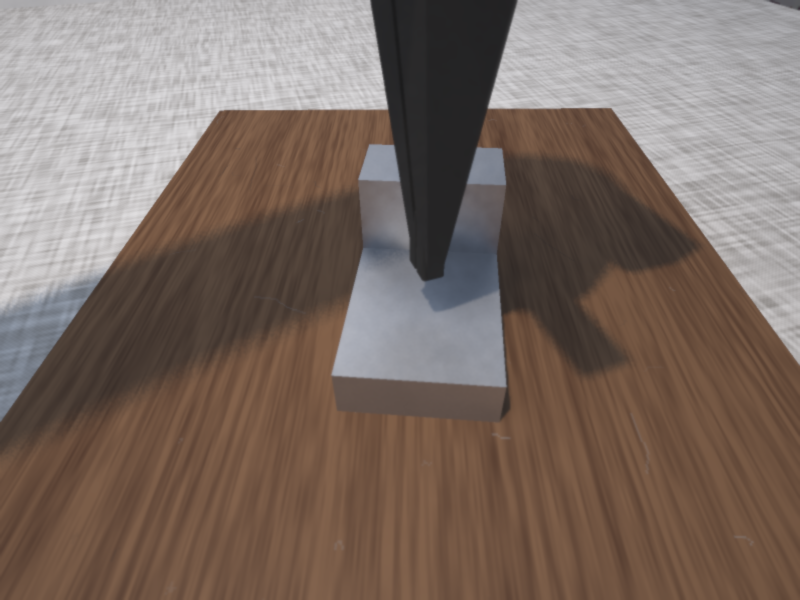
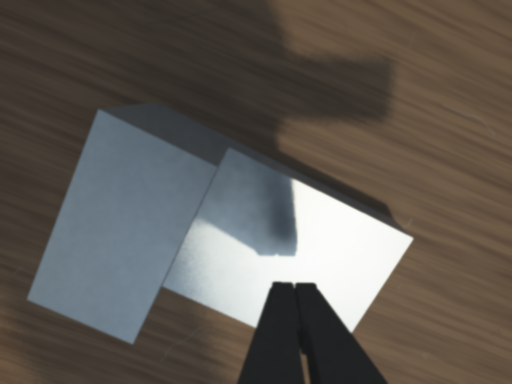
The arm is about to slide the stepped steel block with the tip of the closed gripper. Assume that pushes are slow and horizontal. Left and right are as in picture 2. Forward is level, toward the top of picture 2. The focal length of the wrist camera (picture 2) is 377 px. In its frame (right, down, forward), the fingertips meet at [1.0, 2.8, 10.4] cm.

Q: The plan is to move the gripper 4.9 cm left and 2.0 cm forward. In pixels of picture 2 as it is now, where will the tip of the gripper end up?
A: [107, 222]

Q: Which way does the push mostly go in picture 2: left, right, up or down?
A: left

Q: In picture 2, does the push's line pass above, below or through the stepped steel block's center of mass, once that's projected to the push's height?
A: Through it

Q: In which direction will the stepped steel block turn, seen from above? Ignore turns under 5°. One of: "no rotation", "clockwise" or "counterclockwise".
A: no rotation
